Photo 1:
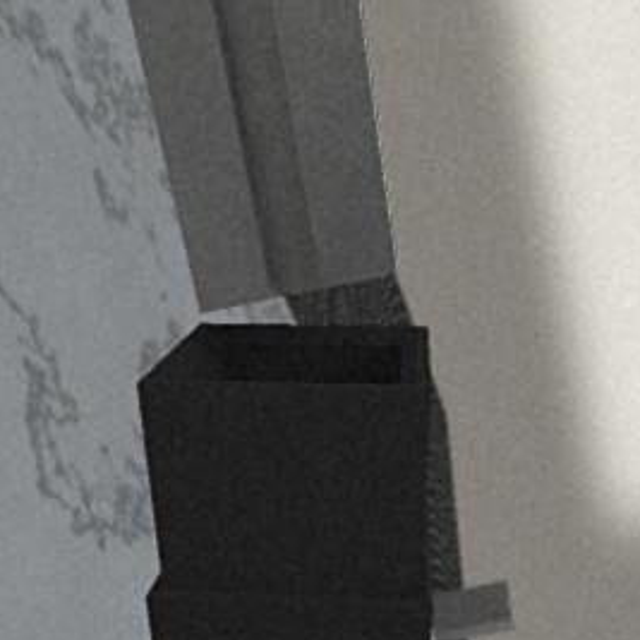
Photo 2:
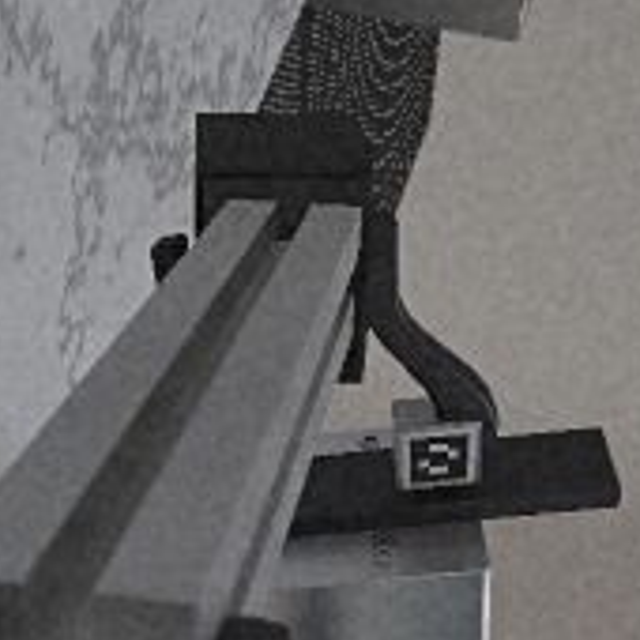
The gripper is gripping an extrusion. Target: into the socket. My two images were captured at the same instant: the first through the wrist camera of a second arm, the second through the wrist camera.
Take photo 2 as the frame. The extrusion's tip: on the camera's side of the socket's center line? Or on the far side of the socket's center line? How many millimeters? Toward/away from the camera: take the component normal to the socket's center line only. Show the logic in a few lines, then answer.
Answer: Photo 2: tip at [291, 270], socket at [286, 308]
Photo 1: tip at [309, 290], socket at [299, 351]
Let g be the gap along the axis, d the offset away from photo 2's camera, and s the offset to the right in photo 2
s ≈ 1.5 mm
In photo 2 it looks -5.5 mm out along the axis: 0.41 g + 0.91 d - 0.01 s = -5.5
In photo 1 it looks 6.2 mm out along the axis: 0.98 g - 0.22 d + 0.01 s = 6.2
Solving: g = 4.5 mm, d = -8.1 mm
So: 8.1 mm to the camera's side

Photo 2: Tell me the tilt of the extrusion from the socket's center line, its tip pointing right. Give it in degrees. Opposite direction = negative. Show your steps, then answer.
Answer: Tip at [291, 270]
50 mm back along its center line: [234, 378]
If it were straight, that would be at [311, 430]
The difference has a component of 70.2 px left
At about 8.19 px/mm, that's 70.2 / 8.19 = 8.6 mm
Its back end leans asin(8.6 / 50) = 10° that way, so its tip points right
So: 10

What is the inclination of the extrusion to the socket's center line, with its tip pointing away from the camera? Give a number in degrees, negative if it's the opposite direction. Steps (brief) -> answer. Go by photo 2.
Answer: Tip at [291, 270]
50 mm back along its center line: [234, 378]
If it were straight, that would be at [311, 430]
The difference has a component of 57.4 px towards the camera
At about 7.28 px/mm, that's 57.4 / 7.28 = 7.9 mm
Its back end leans asin(7.9 / 50) = 9° that way, so its tip points away from the camera
So: 9
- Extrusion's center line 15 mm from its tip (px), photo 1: [280, 133]
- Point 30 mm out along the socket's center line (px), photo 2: [296, 396]
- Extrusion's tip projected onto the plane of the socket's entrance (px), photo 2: [289, 258]
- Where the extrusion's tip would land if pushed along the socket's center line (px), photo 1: [309, 334]
